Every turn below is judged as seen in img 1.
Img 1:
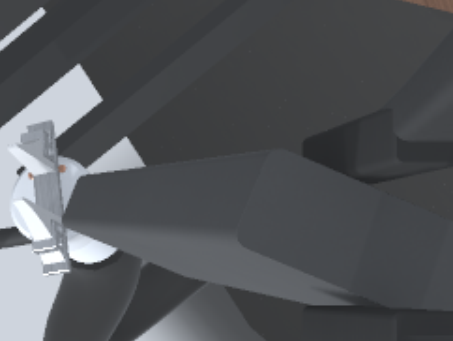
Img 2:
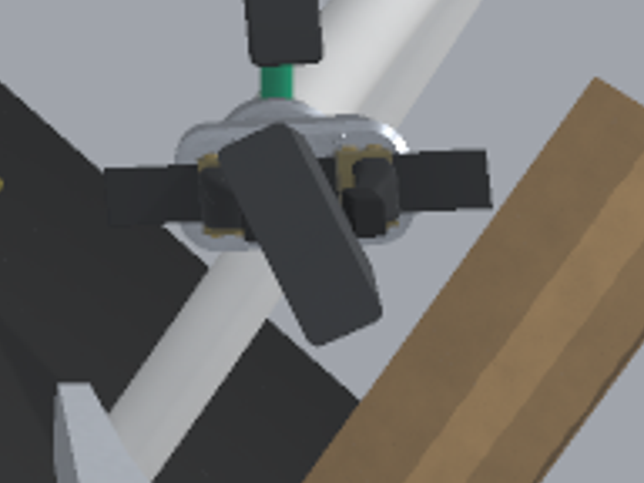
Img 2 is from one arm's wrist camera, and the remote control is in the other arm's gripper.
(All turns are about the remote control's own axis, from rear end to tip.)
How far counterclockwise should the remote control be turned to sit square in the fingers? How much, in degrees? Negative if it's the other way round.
21.5

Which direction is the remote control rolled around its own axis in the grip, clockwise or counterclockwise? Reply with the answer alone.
Clockwise
